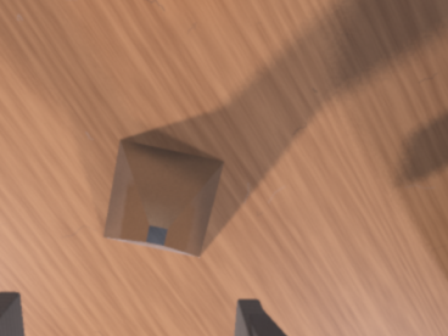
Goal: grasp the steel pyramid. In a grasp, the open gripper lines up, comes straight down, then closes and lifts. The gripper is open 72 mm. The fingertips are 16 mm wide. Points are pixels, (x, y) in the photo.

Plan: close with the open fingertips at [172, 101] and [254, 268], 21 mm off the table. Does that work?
No.
